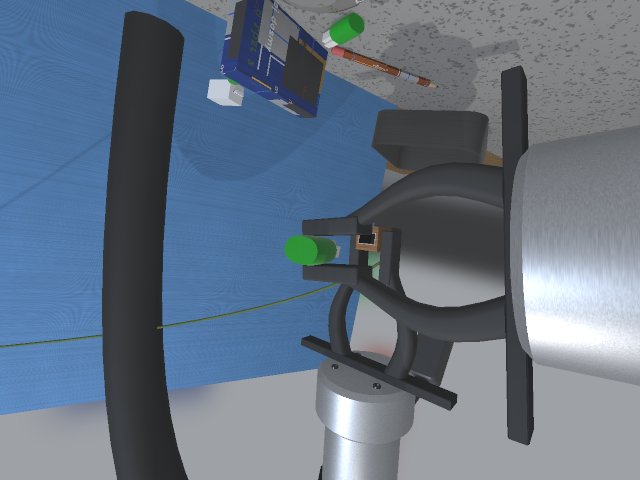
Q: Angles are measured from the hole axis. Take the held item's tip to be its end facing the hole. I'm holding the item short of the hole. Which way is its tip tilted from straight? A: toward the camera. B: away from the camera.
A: B
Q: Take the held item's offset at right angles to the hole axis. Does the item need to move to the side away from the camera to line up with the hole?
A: No
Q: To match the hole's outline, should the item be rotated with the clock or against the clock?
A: against
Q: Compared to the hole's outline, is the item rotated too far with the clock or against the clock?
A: with
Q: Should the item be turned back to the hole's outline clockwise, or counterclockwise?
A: counterclockwise
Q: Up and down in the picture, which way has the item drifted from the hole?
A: Down
